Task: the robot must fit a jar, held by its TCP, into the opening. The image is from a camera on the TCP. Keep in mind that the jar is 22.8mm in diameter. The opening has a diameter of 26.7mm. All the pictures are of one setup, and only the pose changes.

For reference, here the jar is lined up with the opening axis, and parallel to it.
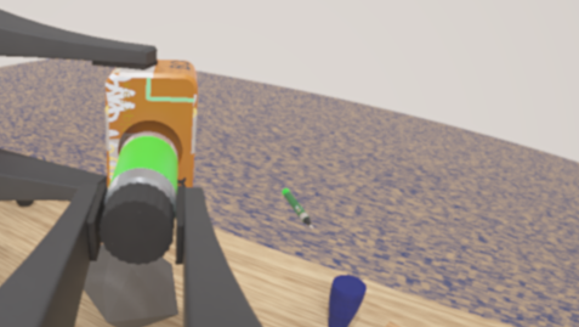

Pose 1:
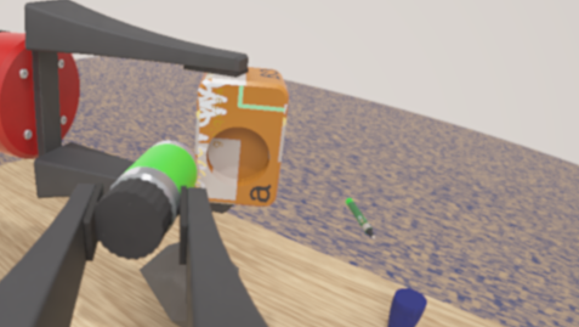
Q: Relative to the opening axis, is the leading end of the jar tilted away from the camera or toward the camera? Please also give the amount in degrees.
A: 5° away
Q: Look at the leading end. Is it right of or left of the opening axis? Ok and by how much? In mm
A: 25.2 mm left
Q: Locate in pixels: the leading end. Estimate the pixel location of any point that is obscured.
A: [172, 167]
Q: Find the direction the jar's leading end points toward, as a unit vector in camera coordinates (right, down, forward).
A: [0.18, -0.32, 0.93]

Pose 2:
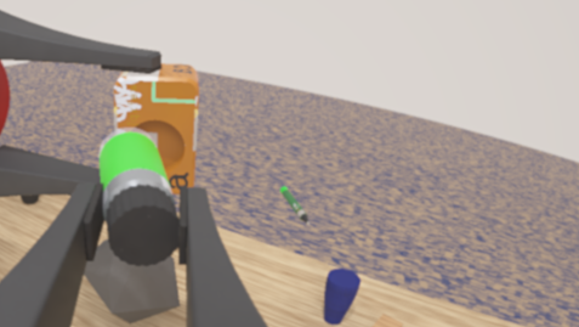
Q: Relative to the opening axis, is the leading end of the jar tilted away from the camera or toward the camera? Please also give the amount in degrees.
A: 1° toward
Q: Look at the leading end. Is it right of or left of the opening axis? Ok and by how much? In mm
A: 10.8 mm left
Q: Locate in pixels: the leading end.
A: [127, 152]
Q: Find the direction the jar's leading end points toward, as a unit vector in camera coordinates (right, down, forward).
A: [-0.22, -0.47, 0.85]

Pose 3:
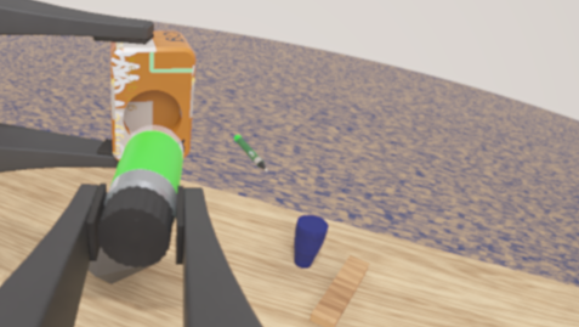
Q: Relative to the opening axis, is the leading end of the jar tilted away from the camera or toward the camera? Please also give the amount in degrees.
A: 4° away
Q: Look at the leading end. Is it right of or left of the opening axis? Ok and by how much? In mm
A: 2.2 mm left
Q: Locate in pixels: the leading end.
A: [154, 149]
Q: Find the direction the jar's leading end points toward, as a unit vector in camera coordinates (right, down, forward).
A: [0.03, -0.50, 0.87]

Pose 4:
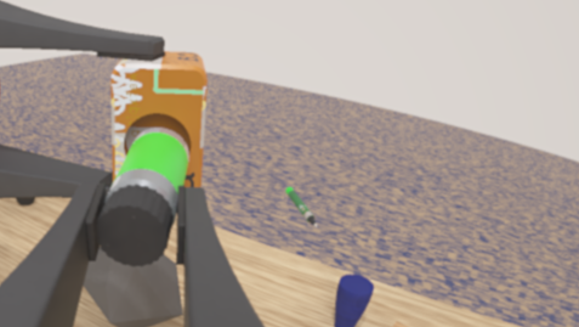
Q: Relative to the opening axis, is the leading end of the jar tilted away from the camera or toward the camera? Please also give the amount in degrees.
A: 4° toward
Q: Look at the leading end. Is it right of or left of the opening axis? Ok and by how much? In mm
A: 1.7 mm right
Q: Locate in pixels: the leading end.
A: [160, 152]
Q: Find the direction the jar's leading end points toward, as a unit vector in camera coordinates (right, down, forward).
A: [0.08, -0.47, 0.88]

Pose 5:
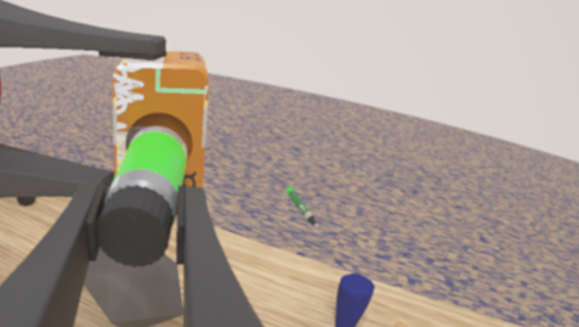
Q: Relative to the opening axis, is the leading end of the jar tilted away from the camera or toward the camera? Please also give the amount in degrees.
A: 5° toward
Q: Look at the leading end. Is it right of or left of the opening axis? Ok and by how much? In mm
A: 0.3 mm right
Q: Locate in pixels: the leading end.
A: [158, 151]
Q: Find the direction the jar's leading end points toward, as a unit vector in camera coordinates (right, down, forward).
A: [0.07, -0.48, 0.87]

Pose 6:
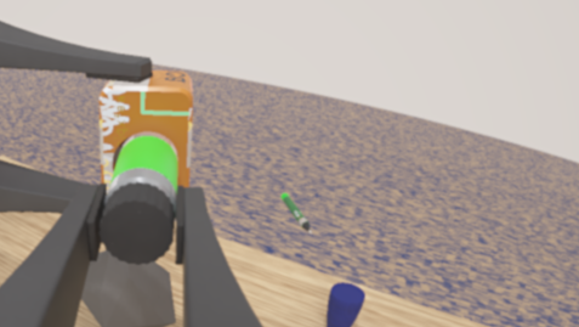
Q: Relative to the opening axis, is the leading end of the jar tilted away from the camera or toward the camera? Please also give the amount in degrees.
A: 0°
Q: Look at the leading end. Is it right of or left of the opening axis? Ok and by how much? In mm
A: 1.1 mm right
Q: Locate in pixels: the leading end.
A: [149, 157]
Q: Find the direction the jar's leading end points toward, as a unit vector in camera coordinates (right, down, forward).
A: [-0.03, -0.42, 0.91]

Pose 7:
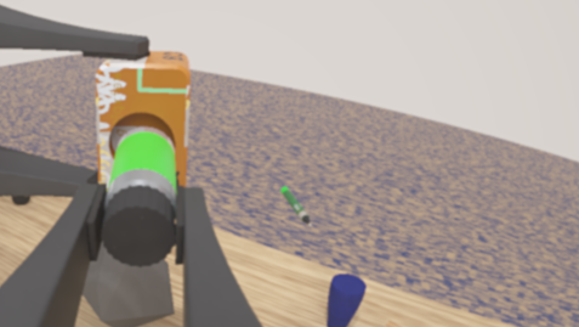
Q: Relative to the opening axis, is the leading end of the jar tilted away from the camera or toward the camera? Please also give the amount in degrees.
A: 3° toward
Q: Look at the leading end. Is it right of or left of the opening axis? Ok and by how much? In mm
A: 2.2 mm right
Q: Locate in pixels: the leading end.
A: [145, 151]
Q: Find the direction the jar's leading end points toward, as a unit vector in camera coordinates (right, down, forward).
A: [-0.06, -0.48, 0.88]
